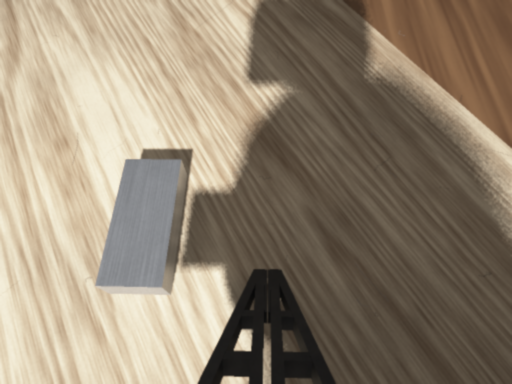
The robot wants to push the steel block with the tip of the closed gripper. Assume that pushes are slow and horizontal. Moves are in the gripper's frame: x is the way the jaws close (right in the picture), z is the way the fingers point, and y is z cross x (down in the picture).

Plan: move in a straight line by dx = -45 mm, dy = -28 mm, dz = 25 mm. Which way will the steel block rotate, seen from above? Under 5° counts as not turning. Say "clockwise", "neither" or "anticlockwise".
anticlockwise
